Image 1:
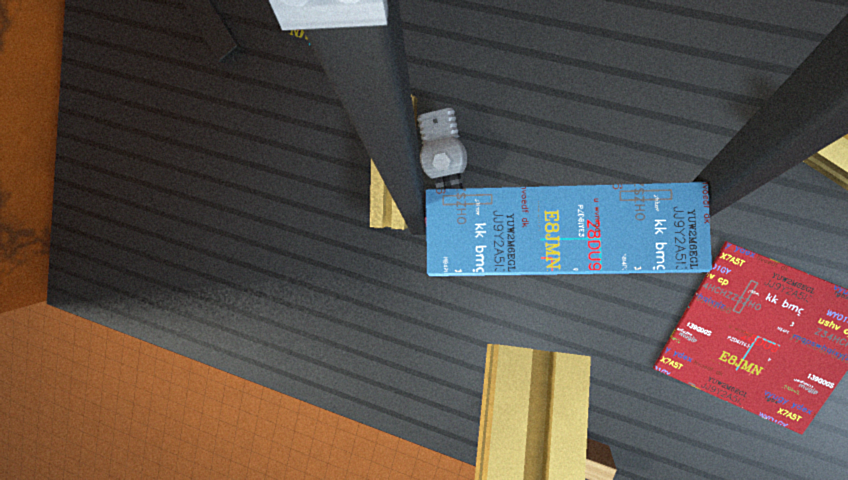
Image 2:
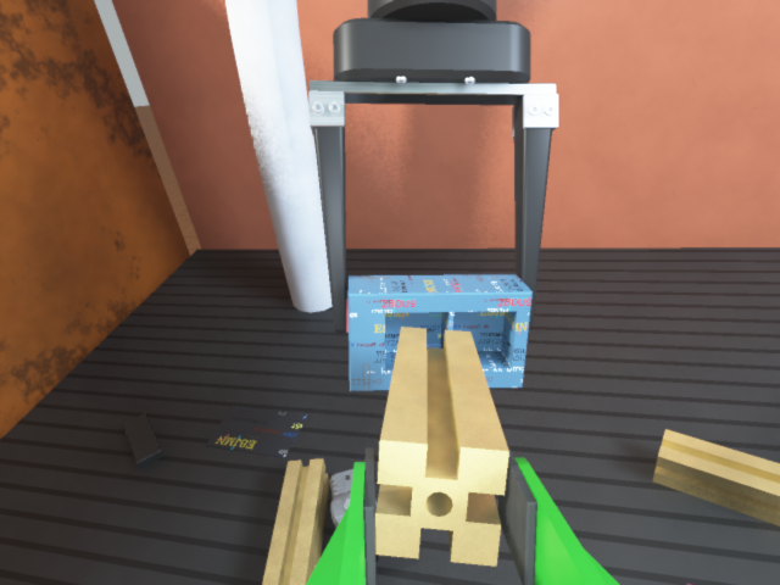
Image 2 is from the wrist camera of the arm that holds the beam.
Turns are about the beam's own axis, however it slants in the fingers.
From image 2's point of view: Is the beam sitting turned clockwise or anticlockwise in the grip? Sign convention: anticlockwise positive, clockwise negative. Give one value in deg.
-5

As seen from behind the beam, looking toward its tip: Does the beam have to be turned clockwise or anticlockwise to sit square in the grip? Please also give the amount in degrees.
Anticlockwise, 5°
